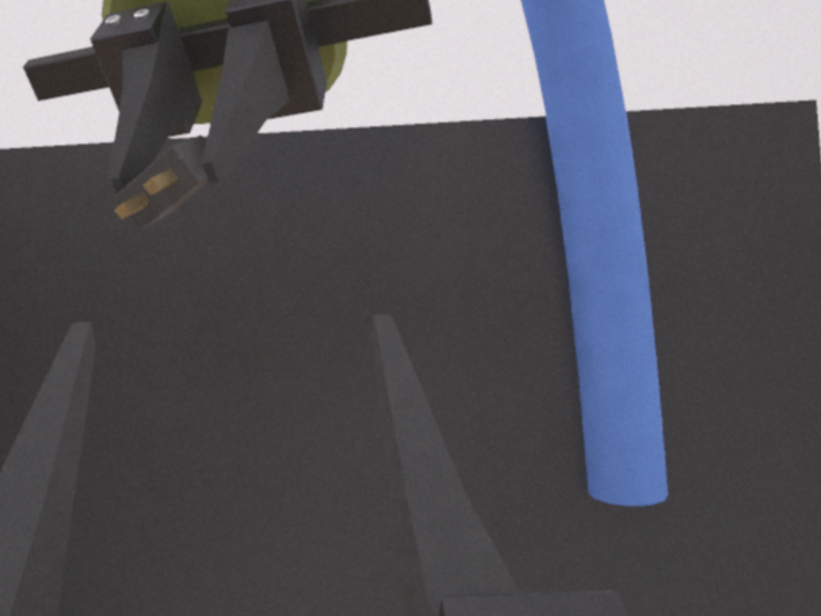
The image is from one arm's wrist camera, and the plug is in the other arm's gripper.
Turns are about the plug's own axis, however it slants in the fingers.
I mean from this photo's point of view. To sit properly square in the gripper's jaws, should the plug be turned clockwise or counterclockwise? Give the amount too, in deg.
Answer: Clockwise, 29°
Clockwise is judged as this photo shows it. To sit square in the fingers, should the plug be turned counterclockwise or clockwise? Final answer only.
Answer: Clockwise
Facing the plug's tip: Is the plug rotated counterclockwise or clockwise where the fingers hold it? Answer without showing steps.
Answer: Counterclockwise
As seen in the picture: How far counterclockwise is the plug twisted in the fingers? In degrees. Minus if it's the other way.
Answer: 29
